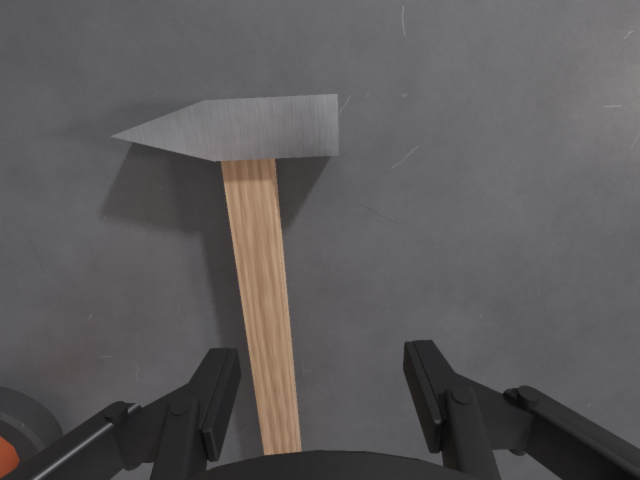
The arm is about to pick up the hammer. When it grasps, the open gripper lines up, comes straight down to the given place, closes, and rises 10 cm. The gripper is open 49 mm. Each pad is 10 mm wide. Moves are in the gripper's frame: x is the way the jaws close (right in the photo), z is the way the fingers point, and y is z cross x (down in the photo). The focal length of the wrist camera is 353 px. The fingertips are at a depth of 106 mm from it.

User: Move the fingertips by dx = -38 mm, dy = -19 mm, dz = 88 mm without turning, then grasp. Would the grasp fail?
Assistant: Yes
